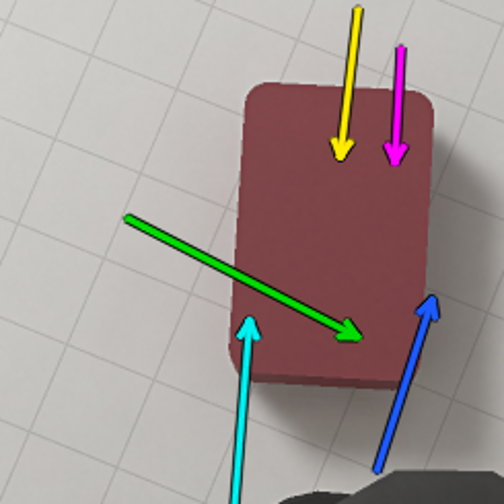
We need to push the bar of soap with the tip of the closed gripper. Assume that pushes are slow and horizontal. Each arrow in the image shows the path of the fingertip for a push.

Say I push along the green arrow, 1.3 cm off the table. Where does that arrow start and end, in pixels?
From (127, 218) to (357, 336)

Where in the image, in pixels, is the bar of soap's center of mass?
(331, 238)

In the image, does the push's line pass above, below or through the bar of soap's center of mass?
Below it

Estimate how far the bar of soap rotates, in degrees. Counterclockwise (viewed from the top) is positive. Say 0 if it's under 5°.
42
